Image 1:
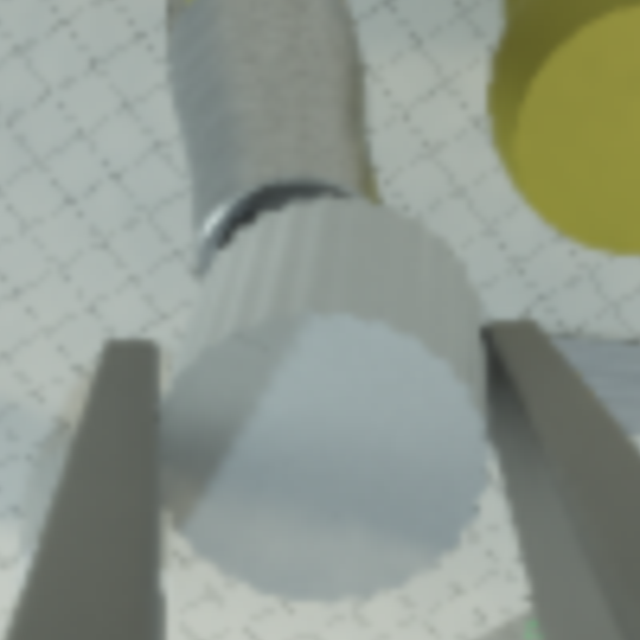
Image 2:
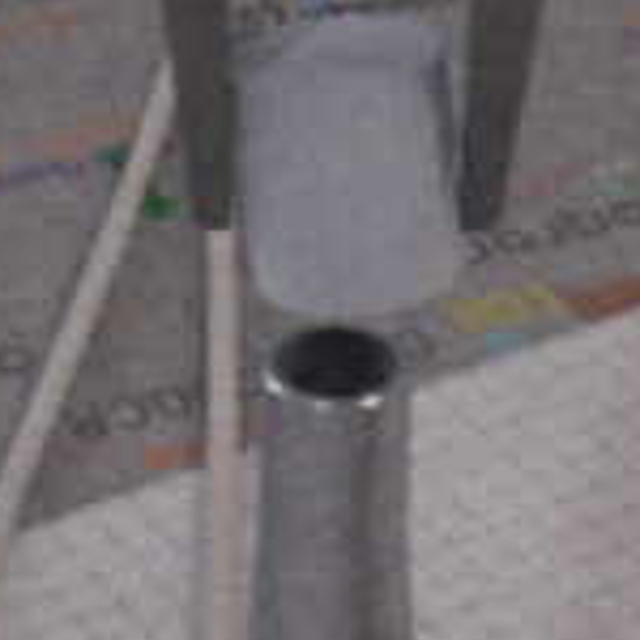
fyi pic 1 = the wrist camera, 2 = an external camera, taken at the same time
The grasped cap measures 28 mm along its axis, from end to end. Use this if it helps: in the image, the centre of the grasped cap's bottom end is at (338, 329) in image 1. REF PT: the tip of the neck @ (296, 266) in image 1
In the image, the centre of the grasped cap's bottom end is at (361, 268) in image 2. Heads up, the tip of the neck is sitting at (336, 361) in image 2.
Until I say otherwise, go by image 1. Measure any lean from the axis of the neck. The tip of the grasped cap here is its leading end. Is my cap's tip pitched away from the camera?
Yes.
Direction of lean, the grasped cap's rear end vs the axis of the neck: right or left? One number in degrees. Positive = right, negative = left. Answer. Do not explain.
-7
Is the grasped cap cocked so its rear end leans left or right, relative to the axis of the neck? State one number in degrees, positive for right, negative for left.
-7
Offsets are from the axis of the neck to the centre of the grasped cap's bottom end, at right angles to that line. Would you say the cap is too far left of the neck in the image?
No
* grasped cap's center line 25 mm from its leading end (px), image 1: (320, 448)
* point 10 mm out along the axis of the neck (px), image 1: (303, 314)
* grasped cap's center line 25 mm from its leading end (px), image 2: (336, 75)
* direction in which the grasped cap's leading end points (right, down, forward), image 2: [0.14, 0.89, 0.44]
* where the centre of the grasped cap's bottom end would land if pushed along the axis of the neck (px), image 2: (359, 361)
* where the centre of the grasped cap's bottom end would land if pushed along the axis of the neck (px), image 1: (325, 263)
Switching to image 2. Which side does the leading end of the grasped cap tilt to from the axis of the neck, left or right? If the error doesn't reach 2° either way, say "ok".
right
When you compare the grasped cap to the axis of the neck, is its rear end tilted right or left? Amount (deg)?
left, 8°
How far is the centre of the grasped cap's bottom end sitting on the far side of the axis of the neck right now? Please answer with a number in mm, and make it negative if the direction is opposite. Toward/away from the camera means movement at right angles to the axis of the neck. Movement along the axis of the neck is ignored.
0.2
